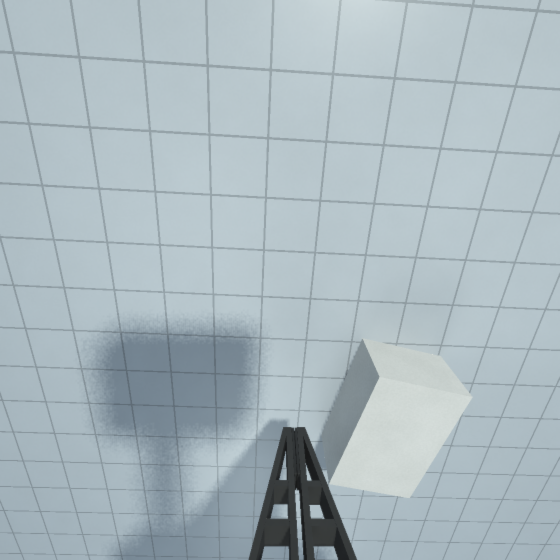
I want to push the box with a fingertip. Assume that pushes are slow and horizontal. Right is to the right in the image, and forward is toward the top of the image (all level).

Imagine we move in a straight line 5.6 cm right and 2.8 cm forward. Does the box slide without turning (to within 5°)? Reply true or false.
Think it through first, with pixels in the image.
The push goes from [293, 434] to [434, 381].
In the image, it goes mostly right.
The center of mass is at [386, 418]. Projected to the push's height, it's at [392, 434].
The push's line passes above the center of mass.
Pushing right, above the center of mass, turns it clockwise.
Answer: false

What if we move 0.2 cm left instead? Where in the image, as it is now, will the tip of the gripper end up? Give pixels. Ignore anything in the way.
[288, 435]

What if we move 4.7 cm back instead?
[292, 507]

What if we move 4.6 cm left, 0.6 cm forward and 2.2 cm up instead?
[169, 473]

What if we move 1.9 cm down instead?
[291, 402]

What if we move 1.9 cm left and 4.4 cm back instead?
[253, 503]
